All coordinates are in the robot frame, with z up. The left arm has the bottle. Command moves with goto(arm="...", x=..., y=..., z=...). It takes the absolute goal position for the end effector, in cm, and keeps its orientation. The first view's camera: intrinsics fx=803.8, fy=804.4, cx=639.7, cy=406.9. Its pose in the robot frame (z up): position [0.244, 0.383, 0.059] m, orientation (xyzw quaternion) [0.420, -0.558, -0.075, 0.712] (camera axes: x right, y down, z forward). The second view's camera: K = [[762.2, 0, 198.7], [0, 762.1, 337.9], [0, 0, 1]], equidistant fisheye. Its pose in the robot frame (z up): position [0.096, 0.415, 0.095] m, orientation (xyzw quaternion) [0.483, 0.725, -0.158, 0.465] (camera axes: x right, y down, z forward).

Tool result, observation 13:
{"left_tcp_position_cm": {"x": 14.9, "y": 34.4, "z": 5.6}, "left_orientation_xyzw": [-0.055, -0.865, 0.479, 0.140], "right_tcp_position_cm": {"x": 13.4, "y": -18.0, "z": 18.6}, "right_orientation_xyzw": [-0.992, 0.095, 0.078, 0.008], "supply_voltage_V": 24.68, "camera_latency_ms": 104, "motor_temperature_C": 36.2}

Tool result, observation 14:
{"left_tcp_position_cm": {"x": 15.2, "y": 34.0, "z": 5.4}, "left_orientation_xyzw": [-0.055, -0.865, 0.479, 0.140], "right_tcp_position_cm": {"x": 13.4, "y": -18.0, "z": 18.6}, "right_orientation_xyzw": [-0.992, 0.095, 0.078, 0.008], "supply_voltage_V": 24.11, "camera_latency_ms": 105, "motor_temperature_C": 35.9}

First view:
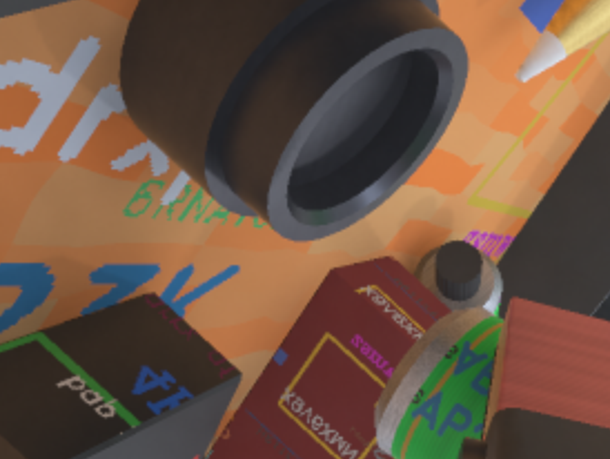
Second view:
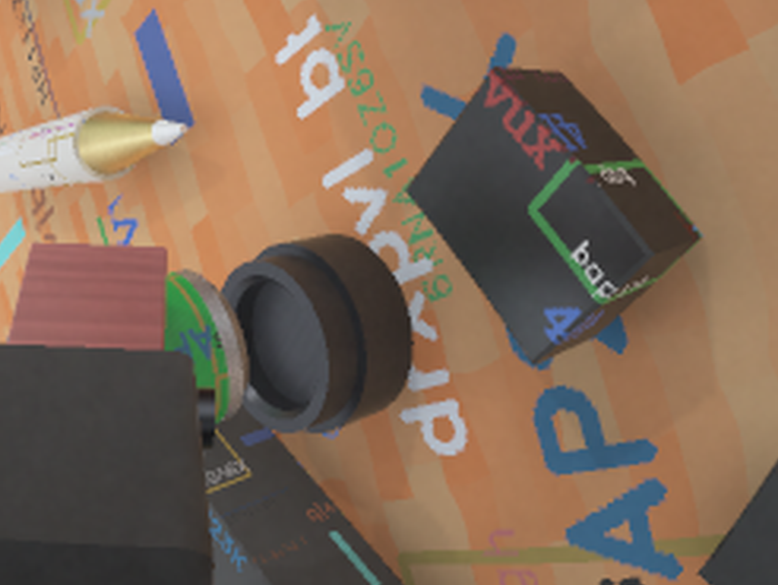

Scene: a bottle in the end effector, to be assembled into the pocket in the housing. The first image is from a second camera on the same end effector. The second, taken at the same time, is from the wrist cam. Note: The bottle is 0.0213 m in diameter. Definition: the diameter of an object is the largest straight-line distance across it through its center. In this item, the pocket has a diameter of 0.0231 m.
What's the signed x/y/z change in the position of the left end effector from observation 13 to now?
{"x": 0.3, "y": -0.4, "z": -0.2}

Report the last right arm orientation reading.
[-0.992, 0.095, 0.078, 0.008]

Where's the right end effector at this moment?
{"x": 13.4, "y": -18.0, "z": 18.6}

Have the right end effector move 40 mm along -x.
goto(arm="right", x=9.4, y=-18.0, z=18.6)
